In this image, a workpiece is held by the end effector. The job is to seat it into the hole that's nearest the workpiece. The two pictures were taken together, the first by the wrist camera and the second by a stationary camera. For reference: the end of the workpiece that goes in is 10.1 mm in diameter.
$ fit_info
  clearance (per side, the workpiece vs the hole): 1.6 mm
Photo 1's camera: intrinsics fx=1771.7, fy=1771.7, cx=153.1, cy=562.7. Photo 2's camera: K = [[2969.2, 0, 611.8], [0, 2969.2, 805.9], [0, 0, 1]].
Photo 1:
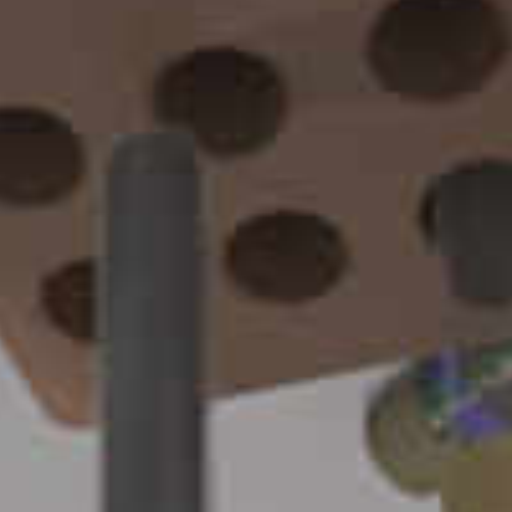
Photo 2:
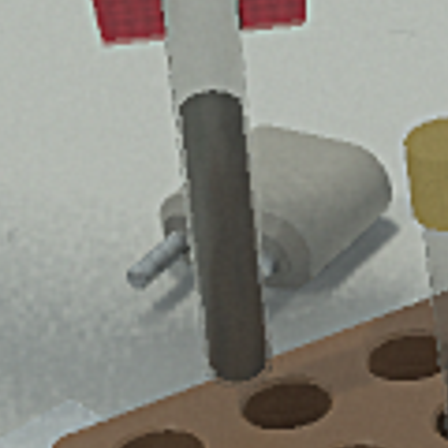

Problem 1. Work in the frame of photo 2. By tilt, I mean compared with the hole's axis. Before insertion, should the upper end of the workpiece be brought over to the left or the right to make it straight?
left
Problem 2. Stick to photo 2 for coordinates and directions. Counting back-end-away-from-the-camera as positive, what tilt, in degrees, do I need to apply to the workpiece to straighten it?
7 degrees
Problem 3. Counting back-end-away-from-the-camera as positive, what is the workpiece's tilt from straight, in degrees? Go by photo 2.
-7 degrees
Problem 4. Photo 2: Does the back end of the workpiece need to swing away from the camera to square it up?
Yes
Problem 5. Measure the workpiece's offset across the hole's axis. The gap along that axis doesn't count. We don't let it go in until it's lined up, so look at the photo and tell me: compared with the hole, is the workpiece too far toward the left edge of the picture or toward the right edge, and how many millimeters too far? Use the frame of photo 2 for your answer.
Toward the left edge, 6.1 mm
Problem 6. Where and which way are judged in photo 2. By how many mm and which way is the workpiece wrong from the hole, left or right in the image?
6.1 mm left
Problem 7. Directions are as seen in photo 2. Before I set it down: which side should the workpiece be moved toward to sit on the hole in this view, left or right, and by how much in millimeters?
Right, 6.1 millimeters
